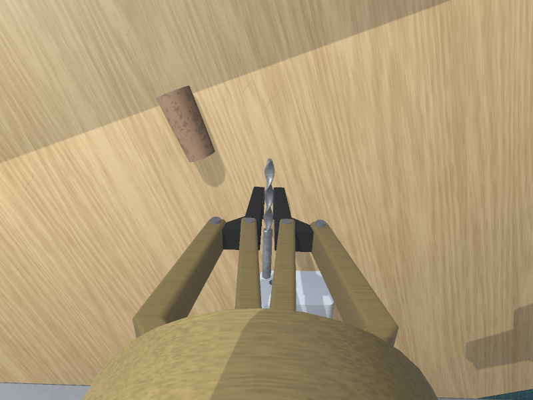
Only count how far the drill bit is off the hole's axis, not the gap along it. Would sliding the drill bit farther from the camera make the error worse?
No
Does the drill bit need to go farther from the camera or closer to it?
Farther from the camera, by 7.8 mm.
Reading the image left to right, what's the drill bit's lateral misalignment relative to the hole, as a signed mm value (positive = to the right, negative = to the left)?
-5.1 mm
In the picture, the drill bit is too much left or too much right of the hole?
Too much left
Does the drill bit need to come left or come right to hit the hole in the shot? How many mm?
Right, 5.1 mm
